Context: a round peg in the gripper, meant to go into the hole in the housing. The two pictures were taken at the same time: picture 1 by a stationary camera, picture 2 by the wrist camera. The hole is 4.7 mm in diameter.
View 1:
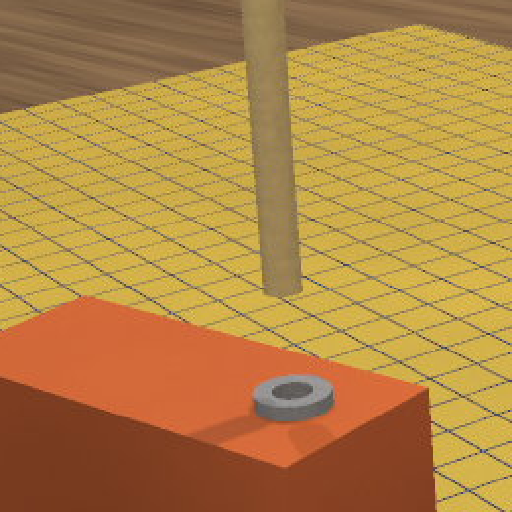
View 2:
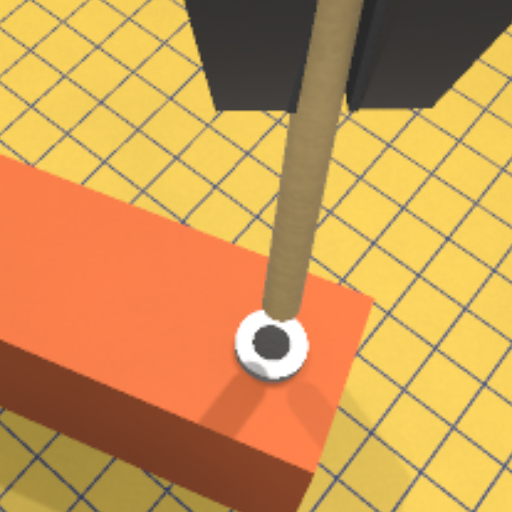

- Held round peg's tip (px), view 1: [283, 291]
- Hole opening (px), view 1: [292, 390]
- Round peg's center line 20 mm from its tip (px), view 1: [270, 112]
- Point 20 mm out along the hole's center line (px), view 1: [277, 220]
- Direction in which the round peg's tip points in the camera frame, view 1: [0.06, 0.97, 0.25]
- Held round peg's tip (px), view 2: [281, 304]
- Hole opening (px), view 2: [271, 342]
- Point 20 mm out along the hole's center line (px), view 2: [289, 274]
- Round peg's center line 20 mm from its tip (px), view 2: [297, 211]
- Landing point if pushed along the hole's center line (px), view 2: [271, 343]
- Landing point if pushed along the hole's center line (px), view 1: [291, 390]

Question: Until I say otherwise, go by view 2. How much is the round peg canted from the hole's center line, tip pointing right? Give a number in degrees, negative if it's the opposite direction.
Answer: +2

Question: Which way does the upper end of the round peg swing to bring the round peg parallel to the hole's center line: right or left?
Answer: Right

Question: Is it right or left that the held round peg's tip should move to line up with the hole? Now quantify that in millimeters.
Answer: 0.1 mm right

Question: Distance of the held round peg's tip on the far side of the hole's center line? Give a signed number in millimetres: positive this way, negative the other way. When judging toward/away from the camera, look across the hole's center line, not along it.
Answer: 0.0

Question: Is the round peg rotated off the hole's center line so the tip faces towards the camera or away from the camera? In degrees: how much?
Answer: 4° towards

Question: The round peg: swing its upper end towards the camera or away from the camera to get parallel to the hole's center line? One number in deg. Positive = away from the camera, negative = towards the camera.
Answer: -4
